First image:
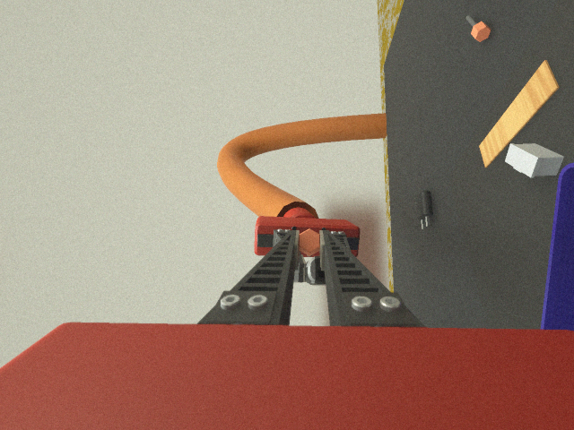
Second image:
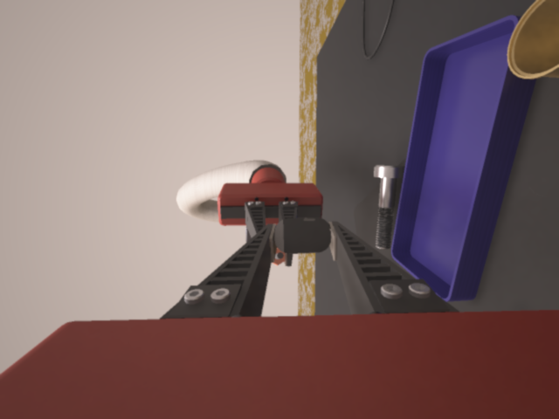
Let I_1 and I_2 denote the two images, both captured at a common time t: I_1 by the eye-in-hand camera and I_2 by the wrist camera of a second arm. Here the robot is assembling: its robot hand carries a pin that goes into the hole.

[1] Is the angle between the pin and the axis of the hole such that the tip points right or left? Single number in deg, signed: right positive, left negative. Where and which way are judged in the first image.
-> +9
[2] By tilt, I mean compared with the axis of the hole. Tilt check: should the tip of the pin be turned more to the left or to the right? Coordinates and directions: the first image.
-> left
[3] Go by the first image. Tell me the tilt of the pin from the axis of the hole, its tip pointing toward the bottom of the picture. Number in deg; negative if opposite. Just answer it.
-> +1
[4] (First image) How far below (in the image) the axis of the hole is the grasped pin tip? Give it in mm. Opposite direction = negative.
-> -14
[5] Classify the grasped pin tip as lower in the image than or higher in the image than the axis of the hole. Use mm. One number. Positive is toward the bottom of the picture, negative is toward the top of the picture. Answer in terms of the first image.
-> -14
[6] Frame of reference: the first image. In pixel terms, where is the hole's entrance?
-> (322, 273)
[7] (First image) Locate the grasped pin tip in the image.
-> (309, 253)
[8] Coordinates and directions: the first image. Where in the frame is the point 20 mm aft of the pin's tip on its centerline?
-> (309, 248)
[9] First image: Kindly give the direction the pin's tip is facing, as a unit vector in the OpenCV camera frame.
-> [0.04, 0.29, 0.96]
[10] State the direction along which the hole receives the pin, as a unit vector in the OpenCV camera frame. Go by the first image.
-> [-0.11, 0.27, 0.96]
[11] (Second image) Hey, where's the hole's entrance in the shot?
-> (293, 233)
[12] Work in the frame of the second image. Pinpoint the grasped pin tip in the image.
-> (280, 255)
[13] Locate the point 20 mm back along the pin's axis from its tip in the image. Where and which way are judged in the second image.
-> (278, 256)
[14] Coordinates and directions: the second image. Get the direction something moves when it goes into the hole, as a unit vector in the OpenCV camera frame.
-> [-0.05, -0.16, -0.99]
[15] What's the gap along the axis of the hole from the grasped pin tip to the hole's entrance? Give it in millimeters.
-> Unclear at this size: about 0 to 22 mm. A closer look would settle it.
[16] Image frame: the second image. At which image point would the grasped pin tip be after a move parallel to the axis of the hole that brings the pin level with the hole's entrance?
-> (280, 255)
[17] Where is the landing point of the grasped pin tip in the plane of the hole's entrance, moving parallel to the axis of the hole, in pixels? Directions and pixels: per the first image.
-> (309, 254)
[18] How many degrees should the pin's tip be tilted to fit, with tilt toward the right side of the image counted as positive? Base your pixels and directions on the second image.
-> -9°
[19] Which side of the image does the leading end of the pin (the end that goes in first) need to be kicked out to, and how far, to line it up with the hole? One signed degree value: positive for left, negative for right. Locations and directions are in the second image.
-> 9°
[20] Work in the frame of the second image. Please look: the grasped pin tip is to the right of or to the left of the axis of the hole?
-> Left
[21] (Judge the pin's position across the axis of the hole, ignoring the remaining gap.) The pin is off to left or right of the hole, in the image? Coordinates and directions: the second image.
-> Left
